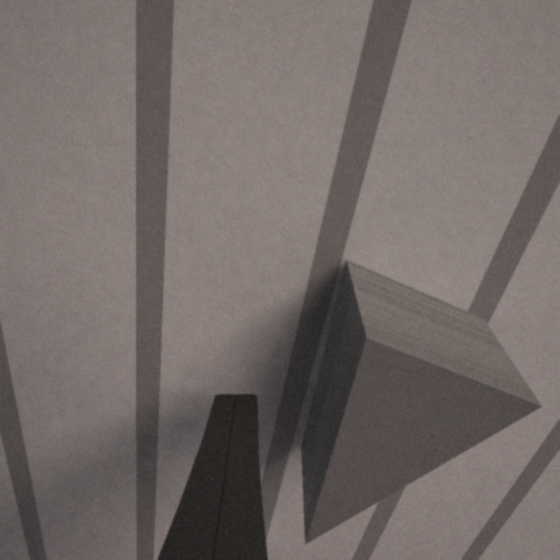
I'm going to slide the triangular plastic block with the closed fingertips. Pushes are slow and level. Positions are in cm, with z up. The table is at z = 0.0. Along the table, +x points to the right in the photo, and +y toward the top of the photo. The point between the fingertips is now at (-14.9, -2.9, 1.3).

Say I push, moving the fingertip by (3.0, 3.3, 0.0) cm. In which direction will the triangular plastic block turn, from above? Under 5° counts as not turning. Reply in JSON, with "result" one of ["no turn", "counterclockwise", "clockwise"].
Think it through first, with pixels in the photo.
The push goes from (237, 406) to (388, 282).
In the photo, it goes mostly right.
The center of mass is at (382, 391).
The push's line passes above the center of mass.
Pushing right, above the center of mass, turns it clockwise.
Answer: {"result": "clockwise"}
